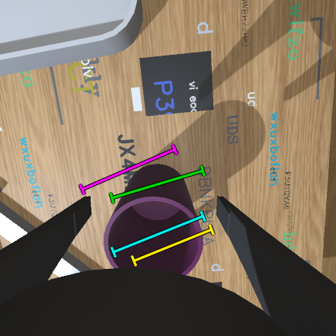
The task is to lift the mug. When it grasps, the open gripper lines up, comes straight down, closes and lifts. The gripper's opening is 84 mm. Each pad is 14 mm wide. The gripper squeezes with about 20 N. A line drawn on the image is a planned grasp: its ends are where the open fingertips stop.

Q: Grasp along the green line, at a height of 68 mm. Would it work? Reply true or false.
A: false
